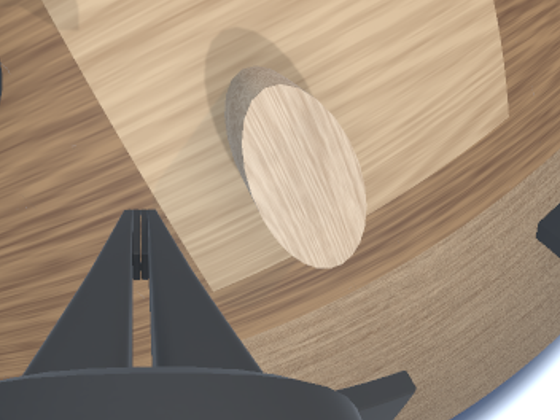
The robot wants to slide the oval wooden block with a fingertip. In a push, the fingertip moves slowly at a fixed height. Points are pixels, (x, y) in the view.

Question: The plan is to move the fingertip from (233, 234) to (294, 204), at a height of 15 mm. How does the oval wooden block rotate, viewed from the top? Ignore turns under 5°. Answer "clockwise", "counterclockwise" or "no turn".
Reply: counterclockwise
